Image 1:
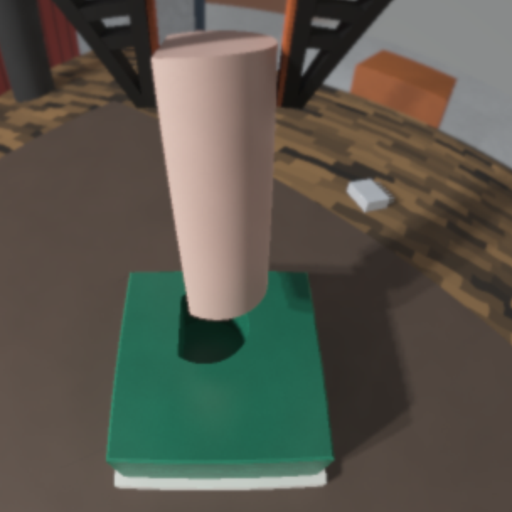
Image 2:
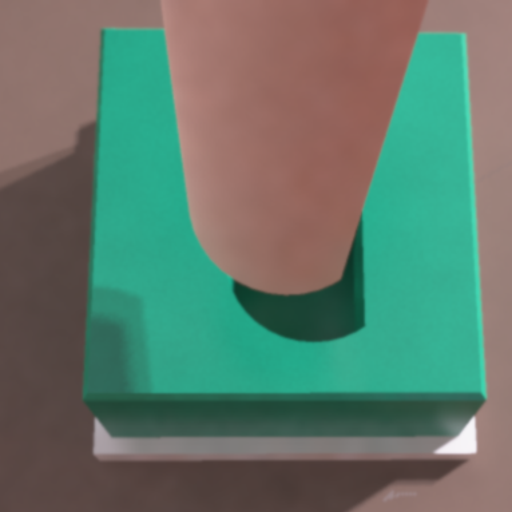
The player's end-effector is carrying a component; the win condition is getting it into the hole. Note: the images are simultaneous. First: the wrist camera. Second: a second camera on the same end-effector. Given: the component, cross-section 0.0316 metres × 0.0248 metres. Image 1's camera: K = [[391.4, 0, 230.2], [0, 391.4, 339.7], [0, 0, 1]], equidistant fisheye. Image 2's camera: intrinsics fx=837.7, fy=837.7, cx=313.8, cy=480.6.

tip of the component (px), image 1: (219, 282)
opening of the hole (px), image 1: (205, 324)
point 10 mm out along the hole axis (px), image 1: (204, 309)
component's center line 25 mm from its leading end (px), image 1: (214, 221)
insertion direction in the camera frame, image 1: [-0.03, 0.51, 0.86]
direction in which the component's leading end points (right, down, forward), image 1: [0.03, 0.58, 0.81]
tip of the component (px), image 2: (285, 202)
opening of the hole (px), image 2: (312, 261)
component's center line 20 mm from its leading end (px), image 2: (292, 137)
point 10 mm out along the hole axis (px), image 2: (314, 235)
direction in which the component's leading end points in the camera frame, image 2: [-0.09, 0.13, 0.99]
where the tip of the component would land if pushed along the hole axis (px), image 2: (285, 267)
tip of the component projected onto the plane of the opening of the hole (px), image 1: (219, 321)

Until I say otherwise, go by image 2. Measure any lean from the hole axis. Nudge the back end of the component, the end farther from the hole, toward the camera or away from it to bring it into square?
Away from it

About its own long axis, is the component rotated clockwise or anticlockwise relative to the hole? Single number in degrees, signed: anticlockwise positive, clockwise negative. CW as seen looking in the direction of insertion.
0

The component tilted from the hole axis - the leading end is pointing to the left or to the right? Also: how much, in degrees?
3° left

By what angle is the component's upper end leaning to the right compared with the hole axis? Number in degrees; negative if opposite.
+3

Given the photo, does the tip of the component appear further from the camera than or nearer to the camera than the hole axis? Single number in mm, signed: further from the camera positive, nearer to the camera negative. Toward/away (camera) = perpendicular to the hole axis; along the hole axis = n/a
-1.6

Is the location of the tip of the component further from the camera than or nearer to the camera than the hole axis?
nearer
